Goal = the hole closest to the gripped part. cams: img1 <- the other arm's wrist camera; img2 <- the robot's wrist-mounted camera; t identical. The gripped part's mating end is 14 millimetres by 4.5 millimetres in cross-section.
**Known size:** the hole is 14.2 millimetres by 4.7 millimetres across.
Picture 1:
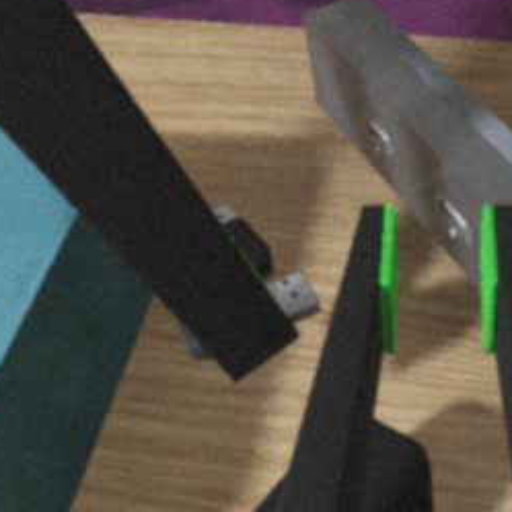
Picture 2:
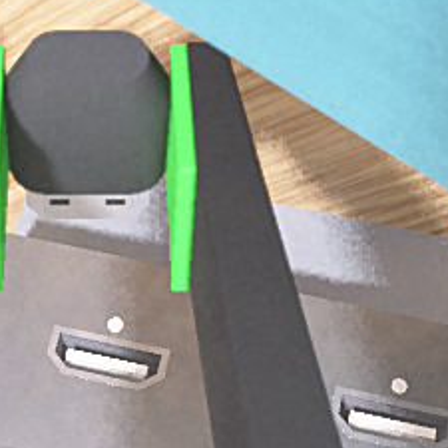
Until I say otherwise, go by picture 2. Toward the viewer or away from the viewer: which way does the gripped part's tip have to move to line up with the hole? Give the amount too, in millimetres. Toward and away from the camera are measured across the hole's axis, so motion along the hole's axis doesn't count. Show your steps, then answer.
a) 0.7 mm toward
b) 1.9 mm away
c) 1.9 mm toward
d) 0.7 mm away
Picture 2: tip at [87, 203], hole at [106, 359]
Picture 1: tip at [309, 289], hole at [453, 216]
Let g be the gap along the axis, d the offset away from picture 2's camera, and s the offset to the right in picture 2
s ≈ -0.9 mm
In picture 2 it looks 17.8 mm out along the axis: 0.41 g + 0.91 d = 17.8
In picture 1 it looks 36.6 mm out along the axis: 0.93 g + 0.18 d + 0.32 s = 36.6
Solving: g = 39.3 mm, d = 1.9 mm
Answer: c
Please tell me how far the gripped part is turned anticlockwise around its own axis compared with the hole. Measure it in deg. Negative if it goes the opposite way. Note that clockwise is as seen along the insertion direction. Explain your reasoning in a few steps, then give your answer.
Across its tip, its midline runs from [26, 203] to [148, 203]
Matched to the hole, that would run from [28, 189] to [147, 216]
So it's rolled about 14° anticlockwise
Answer: 14
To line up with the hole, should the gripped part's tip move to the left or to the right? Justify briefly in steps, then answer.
Tip at [87, 203], hole at [106, 359]
Gap along the axis ≈ 39.4 mm
Pushed straight in, it lands at [98, 347]
Its miss has a component of 6.8 px to the left
Scale that way ≈ 7.38 px/mm
Offset = 6.8 / 7.38 = 0.9 mm
Answer: right
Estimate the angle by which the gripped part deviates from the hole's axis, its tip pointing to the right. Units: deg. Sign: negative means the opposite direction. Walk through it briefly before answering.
Tip at [87, 203]
20 mm back along its center line: [87, 107]
If it were straight, that would be at [80, 106]
The difference has a component of 7.3 px to the right
At about 9.68 px/mm, that's 7.3 / 9.68 = 0.8 mm
Its rear end leans asin(0.8 / 20) = 2° that way, so its tip points to the left
Answer: -2
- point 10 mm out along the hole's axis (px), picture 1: [417, 232]
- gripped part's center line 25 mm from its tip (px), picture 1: [204, 332]
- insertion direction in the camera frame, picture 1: [0.86, -0.39, 0.34]
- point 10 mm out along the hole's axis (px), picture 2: [104, 327]
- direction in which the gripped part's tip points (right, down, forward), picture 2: [0.00, 0.53, 0.85]
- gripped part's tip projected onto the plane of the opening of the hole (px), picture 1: [456, 224]
